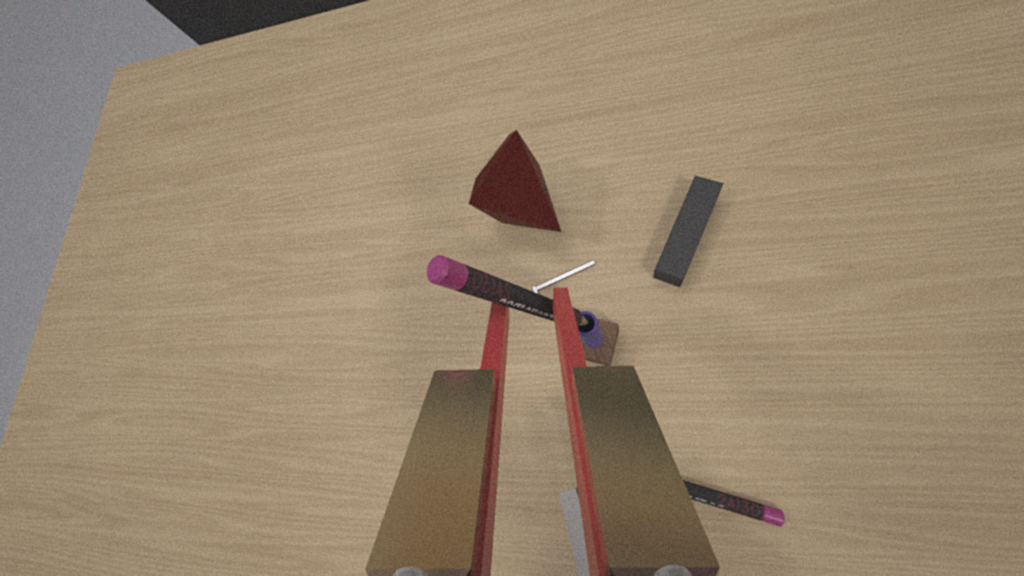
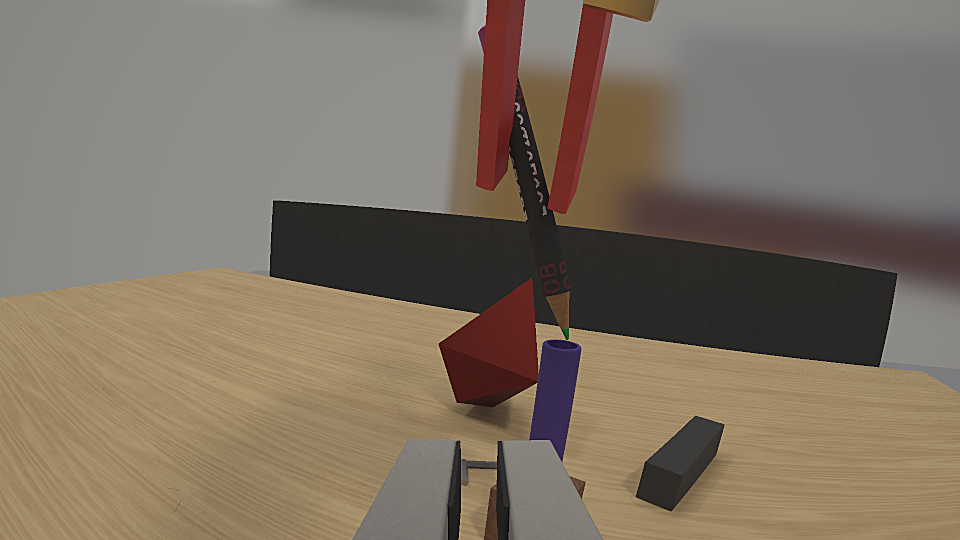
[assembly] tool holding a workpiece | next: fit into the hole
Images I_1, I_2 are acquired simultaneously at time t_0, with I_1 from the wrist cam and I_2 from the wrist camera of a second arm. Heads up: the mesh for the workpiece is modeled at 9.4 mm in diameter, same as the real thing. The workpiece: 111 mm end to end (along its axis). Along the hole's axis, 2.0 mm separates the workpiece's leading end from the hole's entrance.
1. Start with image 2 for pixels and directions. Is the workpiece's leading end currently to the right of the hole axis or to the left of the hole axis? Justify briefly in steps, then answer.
Lower end at (567, 339), hole at (562, 344)
Gap along the axis ≈ 2.0 mm
Pushed straight in, it lands at (566, 345)
Its miss has a component of 4.3 px to the right
Scale that way ≈ 2.97 px/mm
Offset = 4.3 / 2.97 = 1.4 mm
=> right
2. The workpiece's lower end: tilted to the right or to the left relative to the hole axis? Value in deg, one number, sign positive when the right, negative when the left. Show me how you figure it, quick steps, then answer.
Lower end at (567, 339)
50 mm back along its center line: (533, 192)
If it were straight, that would be at (584, 188)
The difference has a component of 50.9 px to the left
At about 3.07 px/mm, that's 50.9 / 3.07 = 16.6 mm
Its tail end leans asin(16.6 / 50) = 19° that way, so its lower end points to the right
=> 19
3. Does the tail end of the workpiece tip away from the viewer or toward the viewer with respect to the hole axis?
away
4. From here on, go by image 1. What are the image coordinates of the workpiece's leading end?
(587, 322)
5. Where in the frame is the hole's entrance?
(584, 323)
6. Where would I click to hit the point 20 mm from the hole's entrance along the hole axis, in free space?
(580, 315)
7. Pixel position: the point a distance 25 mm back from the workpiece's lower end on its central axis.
(565, 314)
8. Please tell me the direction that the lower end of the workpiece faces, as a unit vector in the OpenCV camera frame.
[0.56, 0.22, 0.80]
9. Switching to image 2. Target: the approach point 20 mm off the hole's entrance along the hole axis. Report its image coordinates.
(569, 285)
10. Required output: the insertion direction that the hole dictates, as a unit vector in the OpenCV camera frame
[-0.09, 0.99, 0.13]
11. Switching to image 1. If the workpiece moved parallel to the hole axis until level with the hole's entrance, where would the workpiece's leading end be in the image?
(587, 323)
